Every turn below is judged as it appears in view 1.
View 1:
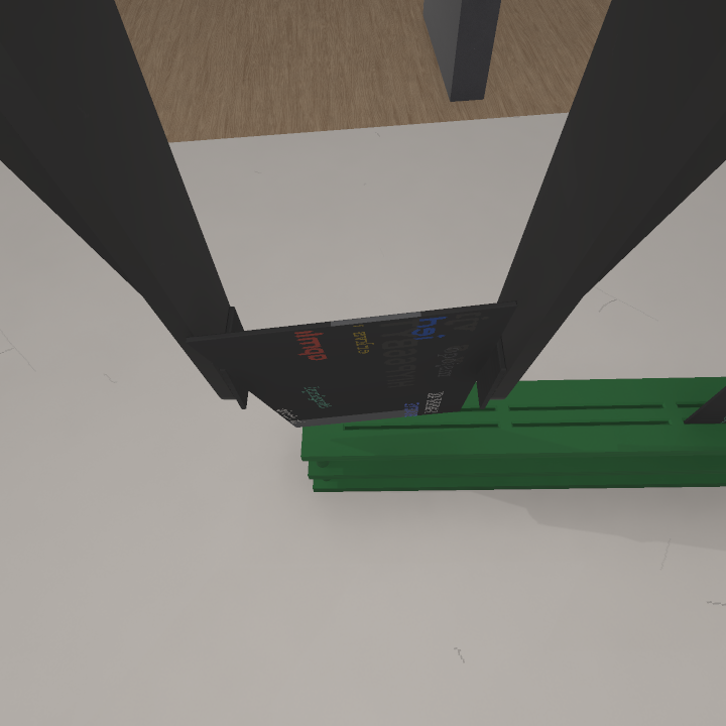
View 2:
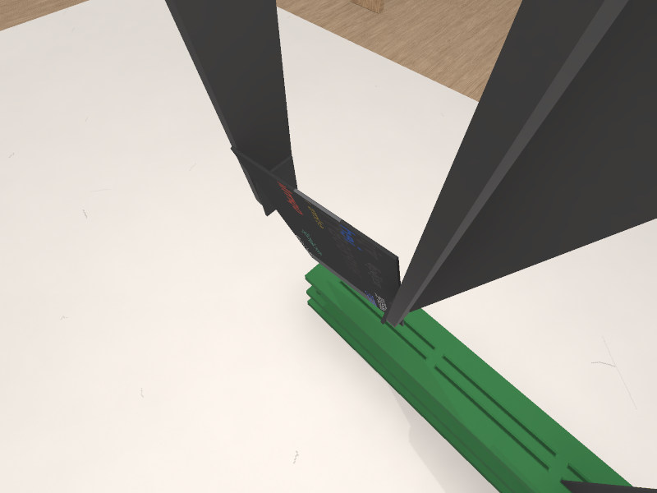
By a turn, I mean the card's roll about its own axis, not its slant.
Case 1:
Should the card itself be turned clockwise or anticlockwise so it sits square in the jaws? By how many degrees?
5° clockwise
